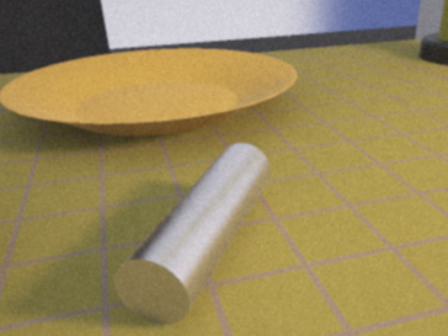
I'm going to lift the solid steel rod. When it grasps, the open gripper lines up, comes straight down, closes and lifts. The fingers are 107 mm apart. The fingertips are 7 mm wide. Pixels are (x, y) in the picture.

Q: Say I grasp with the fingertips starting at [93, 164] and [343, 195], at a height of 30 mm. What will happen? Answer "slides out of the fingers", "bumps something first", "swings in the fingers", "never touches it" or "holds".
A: never touches it
